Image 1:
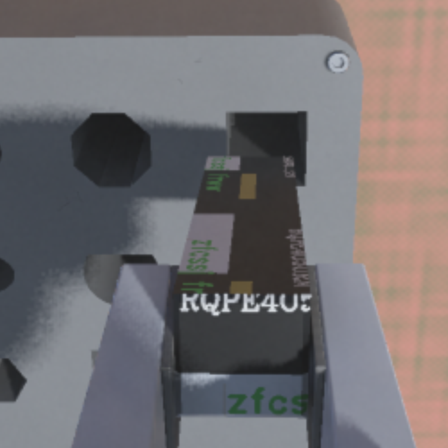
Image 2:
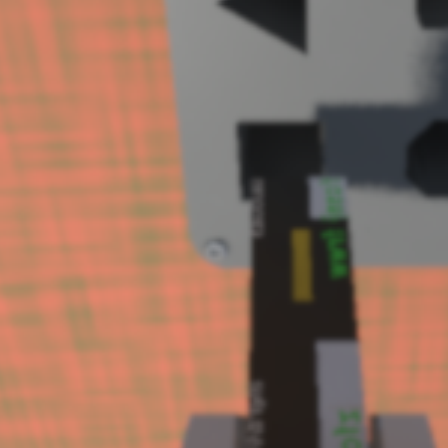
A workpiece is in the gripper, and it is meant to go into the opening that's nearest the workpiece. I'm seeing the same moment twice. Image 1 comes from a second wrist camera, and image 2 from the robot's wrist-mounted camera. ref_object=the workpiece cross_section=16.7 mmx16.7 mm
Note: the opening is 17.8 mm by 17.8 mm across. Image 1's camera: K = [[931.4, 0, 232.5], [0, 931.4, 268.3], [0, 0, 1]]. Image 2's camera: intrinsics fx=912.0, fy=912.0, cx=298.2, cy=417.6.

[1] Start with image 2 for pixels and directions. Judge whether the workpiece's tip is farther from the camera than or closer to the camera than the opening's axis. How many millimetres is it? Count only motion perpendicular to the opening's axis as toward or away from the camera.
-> 1 mm closer
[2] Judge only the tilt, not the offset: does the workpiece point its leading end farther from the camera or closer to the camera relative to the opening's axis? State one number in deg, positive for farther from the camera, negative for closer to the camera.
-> -9.7
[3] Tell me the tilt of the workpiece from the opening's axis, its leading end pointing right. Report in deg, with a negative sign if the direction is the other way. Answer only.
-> -1.1
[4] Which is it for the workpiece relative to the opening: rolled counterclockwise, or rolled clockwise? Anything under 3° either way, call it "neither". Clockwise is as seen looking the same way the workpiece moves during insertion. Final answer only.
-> neither
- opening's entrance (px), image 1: (266, 149)
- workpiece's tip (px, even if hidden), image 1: (250, 196)
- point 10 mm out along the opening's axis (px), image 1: (267, 167)
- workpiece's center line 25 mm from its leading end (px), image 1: (248, 233)
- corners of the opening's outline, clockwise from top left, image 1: (225, 112), (307, 111), (305, 186), (227, 186)
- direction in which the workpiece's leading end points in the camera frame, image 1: [0.03, -0.33, 0.94]
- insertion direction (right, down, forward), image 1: [0.02, -0.49, 0.87]
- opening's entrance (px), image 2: (281, 162)
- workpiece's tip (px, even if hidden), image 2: (299, 212)
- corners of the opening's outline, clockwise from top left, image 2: (235, 121), (324, 120), (324, 201), (240, 202)
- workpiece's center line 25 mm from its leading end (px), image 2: (302, 306)
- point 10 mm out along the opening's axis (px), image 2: (280, 185)
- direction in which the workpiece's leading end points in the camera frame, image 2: [-0.02, -0.78, 0.63]
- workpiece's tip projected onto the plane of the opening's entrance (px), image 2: (298, 158)
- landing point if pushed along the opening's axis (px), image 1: (250, 153)
